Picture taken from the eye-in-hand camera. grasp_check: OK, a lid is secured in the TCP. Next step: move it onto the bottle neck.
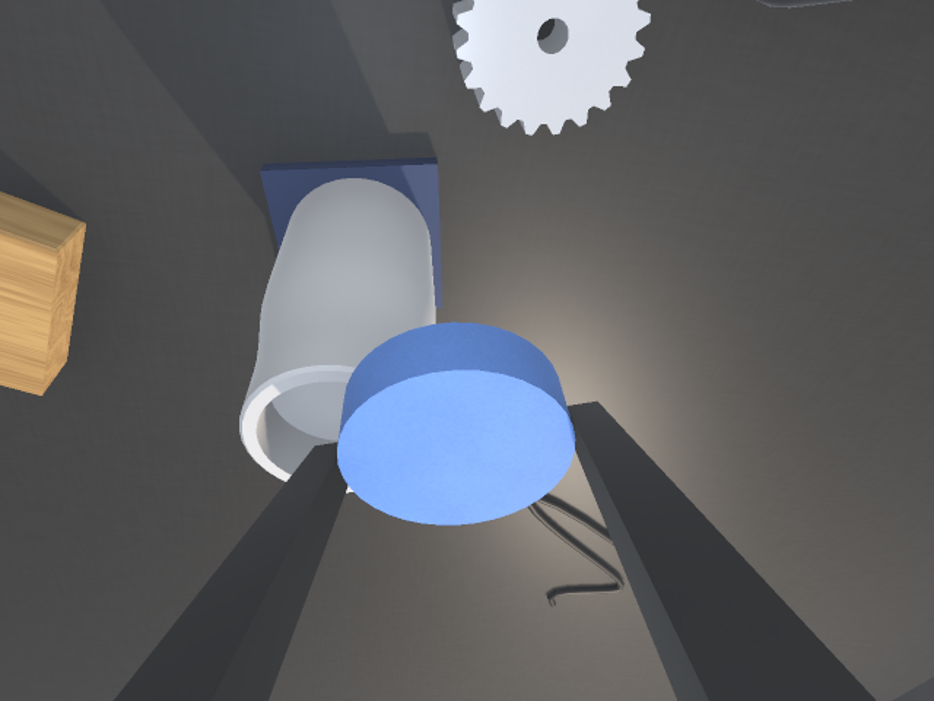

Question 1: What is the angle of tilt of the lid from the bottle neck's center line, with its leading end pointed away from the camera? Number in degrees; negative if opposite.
0
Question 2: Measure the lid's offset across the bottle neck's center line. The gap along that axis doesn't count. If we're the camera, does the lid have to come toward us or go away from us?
away from us
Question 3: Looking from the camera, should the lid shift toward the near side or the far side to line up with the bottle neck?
Far side
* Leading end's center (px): [453, 407]
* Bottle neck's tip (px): [336, 438]
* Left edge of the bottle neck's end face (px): [243, 437]
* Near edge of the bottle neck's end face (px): [331, 370]
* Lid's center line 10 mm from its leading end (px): [456, 441]
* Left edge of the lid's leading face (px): [344, 405]
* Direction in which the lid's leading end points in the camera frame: [-0.06, -0.64, 0.76]
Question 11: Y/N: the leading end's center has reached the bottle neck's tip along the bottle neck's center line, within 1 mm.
Yes
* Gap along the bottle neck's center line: 0.5 mm
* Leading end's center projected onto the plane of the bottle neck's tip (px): [453, 406]
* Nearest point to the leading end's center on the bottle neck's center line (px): [335, 439]
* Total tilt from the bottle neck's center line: 1°
